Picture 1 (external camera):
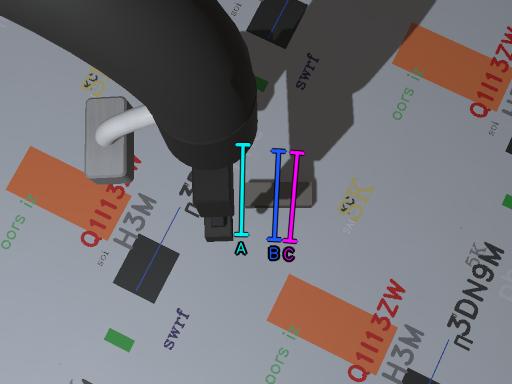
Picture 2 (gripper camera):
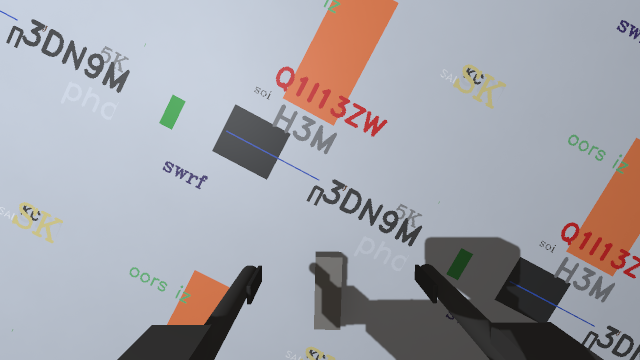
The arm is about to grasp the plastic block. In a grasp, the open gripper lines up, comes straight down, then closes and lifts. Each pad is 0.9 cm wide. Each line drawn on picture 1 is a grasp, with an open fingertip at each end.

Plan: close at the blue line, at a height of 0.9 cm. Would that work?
Yes.
